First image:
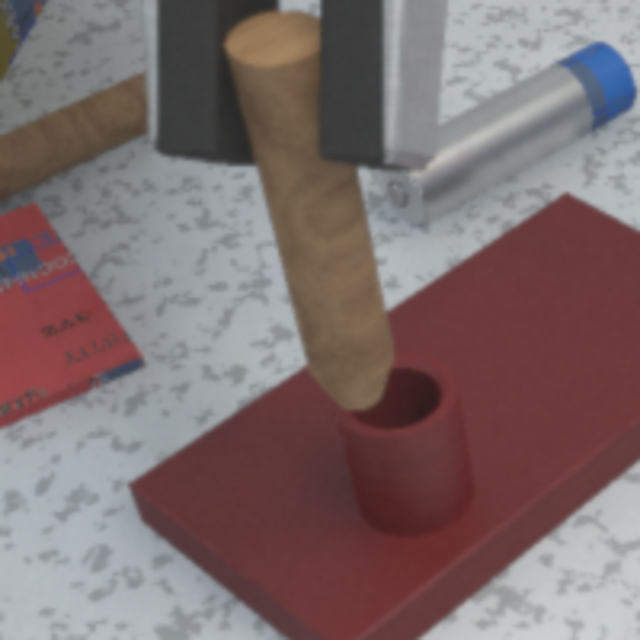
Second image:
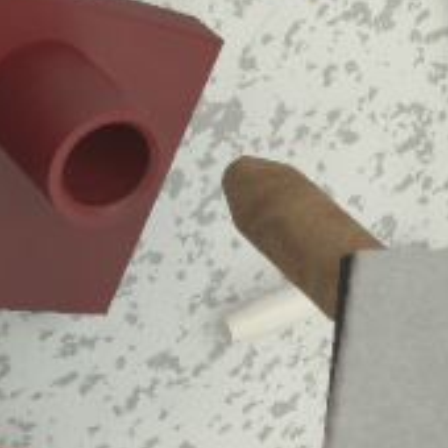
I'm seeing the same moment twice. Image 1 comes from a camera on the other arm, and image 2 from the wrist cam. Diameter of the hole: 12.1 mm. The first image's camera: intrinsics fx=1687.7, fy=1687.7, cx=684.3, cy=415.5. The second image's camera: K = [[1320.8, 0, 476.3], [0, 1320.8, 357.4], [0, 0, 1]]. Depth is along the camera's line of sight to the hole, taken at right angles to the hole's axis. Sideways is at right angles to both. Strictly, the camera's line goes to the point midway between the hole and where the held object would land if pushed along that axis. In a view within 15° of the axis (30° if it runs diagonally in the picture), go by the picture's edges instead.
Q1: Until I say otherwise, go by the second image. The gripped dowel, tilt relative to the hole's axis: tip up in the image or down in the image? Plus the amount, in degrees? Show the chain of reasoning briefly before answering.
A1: Tip at x=241, y=175
20 mm back along its center line: x=333, y=259
If it were straight, that would be at x=332, y=260
The difference has a component of 0.5 px up in the image
At about 8.51 px/mm, that's 0.5 / 8.51 = 0.1 mm
Its back end leans asin(0.1 / 20) = 0° that way
Answer: 0°

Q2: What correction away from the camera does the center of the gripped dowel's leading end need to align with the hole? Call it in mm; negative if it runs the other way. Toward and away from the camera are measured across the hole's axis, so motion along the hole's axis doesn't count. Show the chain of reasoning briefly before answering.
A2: The second image: tip at x=241, y=175, hole at x=110, y=169
The first image: tip at x=359, y=394, hole at x=395, y=393
Let g be the gap along the axis, d the offset away from the second image's camera, and s the offset downward in the second image
s ≈ -10.8 mm
In the second image it looks 11.2 mm out along the axis: 0.67 g + 0.74 d + 0.03 s = 11.2
In the first image it looks -4.3 mm across the axis (right is positive): -1.0 d - 0.1 s = -4.3
Solving: g = 11.3 mm, d = 5.4 mm
Answer: -5.4
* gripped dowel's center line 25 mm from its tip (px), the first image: x=322, y=234
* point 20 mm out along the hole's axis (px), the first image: x=370, y=277
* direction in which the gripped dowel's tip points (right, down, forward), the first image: [0.03, 0.72, 0.70]
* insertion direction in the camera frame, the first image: [0.03, 0.72, 0.70]
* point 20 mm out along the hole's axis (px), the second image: x=193, y=253
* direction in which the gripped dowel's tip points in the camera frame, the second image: [-0.63, -0.57, 0.53]
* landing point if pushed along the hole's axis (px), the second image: x=194, y=132
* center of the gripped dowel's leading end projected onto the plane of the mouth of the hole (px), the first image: x=373, y=458
